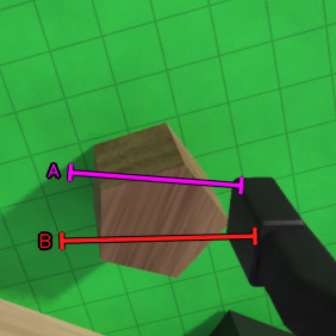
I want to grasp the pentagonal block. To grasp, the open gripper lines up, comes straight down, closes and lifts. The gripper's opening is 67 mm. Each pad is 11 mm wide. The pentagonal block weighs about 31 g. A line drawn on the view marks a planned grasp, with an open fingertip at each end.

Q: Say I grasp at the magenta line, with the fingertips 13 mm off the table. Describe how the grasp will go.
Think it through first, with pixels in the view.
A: Open fingertips: [70, 172] and [241, 185]
Way in: clear.
The fingers overlap it by 19 mm from their tips.
Width at the pads: 47 mm
Once gripped, the pads press on it head-on.
Weight: about 31 g
Center of mass: [150, 198], 7 mm horizontally from the middle of where it's gripped
The pads can hold that.
Answer: It's held firmly, and lifts cleanly.
